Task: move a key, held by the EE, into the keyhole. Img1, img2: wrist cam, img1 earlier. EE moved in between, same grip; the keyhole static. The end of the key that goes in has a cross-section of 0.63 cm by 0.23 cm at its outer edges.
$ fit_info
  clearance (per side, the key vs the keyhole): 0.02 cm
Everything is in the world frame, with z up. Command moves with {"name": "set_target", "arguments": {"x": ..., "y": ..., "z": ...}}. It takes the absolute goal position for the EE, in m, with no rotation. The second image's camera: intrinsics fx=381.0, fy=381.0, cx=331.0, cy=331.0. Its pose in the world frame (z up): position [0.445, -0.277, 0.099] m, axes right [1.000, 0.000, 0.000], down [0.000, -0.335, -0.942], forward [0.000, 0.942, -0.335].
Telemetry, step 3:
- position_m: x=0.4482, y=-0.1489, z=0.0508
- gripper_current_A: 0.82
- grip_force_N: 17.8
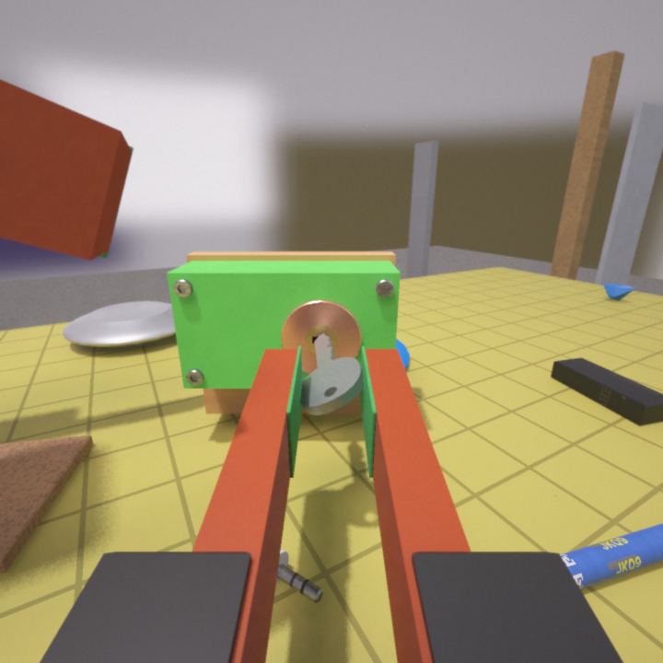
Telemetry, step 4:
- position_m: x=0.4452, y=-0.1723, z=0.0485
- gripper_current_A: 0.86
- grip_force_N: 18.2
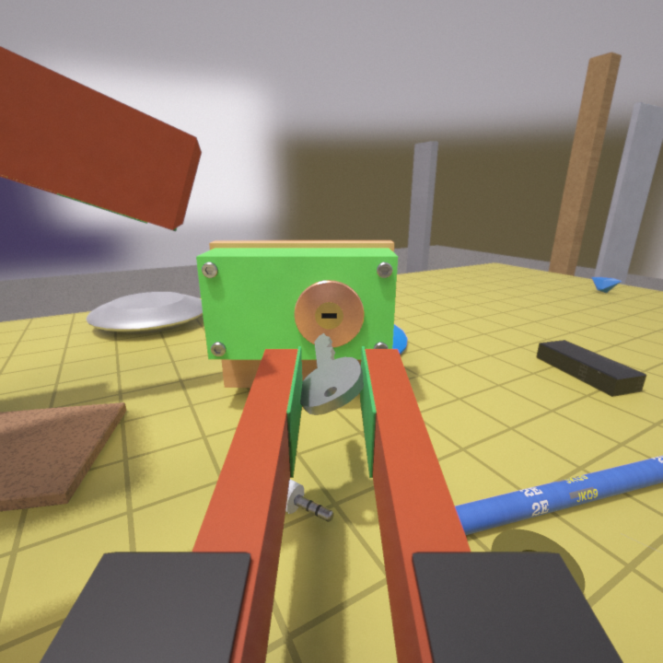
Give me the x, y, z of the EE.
x=0.4452, y=-0.1723, z=0.0485
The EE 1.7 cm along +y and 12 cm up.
{"name": "set_target", "arguments": {"x": 0.4452, "y": -0.1553, "z": 0.1685}}
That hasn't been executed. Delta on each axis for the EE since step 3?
x=-0.0030, y=-0.0234, z=-0.0023
